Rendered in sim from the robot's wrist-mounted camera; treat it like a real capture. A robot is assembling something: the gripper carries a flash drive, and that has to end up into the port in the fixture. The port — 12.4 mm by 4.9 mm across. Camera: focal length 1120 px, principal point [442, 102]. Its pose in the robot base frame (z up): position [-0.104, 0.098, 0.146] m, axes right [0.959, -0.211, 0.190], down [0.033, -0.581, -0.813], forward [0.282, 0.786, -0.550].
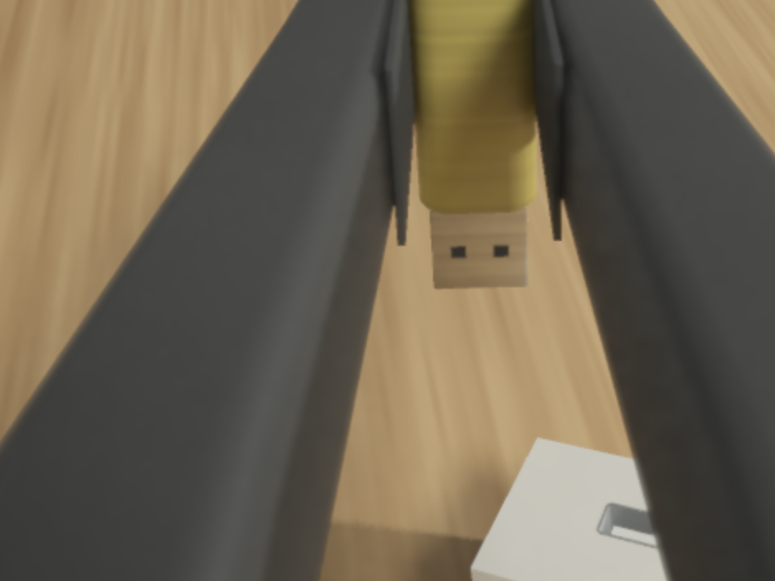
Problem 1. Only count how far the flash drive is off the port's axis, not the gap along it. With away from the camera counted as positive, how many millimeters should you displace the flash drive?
-13.5 mm
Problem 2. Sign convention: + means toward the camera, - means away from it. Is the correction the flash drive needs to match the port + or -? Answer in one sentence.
The correction is +.
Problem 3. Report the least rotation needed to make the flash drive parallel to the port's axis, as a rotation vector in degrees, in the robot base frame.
[-2, -4, 0]
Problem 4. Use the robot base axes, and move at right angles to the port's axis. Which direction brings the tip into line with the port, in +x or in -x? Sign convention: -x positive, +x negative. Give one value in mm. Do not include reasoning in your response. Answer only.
-13.6
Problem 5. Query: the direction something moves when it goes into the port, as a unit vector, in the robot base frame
[0.27, -0.20, -0.94]
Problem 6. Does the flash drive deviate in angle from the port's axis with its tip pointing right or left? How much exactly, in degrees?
Left, 4 degrees
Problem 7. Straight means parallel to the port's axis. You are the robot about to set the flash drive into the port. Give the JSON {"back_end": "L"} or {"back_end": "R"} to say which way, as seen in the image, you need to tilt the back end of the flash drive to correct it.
{"back_end": "L"}
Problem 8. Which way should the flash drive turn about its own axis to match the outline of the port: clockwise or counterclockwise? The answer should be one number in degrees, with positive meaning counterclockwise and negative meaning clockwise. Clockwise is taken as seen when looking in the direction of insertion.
-24
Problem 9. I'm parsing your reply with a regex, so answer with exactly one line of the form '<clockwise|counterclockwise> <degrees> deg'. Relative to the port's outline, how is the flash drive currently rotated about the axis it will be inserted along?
counterclockwise 24 deg
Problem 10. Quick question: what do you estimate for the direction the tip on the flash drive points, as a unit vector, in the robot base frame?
[0.20, -0.18, -0.96]
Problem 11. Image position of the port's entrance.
[650, 529]
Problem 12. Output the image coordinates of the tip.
[480, 278]
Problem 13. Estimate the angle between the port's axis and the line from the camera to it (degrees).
43 degrees
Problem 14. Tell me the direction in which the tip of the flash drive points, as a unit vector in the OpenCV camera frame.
[0.04, 0.89, 0.44]
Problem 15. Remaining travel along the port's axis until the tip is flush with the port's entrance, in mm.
31.3 mm
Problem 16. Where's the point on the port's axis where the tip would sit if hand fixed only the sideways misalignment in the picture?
[639, 333]
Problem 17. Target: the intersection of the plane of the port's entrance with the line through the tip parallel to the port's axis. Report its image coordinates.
[504, 462]
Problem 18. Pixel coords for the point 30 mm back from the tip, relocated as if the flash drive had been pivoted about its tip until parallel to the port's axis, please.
[453, 67]
